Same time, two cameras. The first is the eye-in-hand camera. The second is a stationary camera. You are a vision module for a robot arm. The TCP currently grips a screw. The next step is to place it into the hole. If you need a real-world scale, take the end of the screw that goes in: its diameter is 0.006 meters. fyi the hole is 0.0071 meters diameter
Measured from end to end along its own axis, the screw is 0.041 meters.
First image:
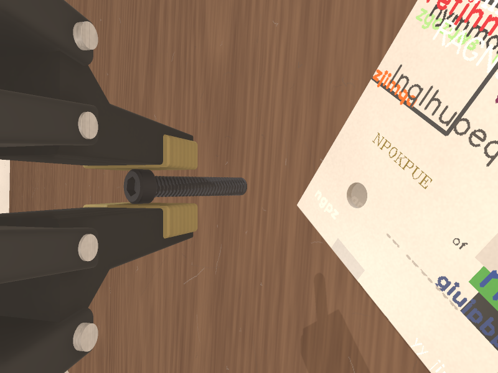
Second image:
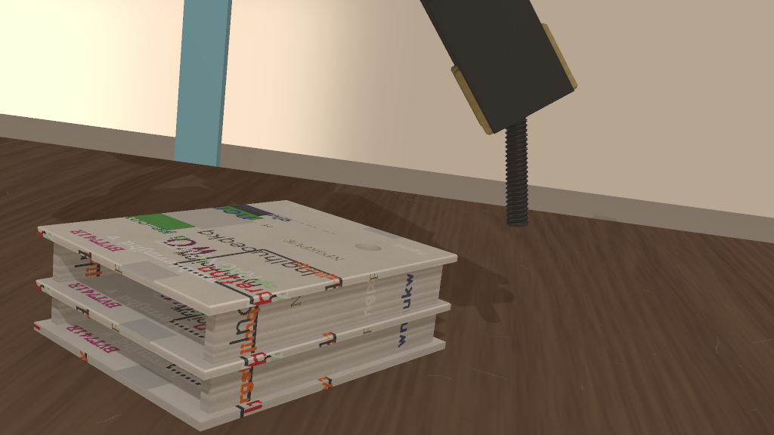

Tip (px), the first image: (241, 186)
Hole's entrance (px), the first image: (356, 195)
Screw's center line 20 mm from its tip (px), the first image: (193, 186)
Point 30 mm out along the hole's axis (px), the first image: (273, 196)
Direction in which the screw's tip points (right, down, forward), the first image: [0.69, 0.00, 0.72]
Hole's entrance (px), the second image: (368, 247)
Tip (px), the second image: (517, 224)
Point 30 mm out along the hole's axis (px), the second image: (380, 136)
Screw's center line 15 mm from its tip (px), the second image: (516, 168)
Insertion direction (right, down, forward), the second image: [-0.12, 0.97, 0.22]
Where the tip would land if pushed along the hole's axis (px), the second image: (510, 266)
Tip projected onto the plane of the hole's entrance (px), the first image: (268, 186)

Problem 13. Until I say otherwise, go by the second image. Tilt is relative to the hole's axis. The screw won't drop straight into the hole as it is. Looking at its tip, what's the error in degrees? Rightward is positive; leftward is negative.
+9°

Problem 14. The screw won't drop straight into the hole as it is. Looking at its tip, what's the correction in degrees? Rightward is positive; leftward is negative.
-9°

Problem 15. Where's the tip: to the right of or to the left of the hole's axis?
Right
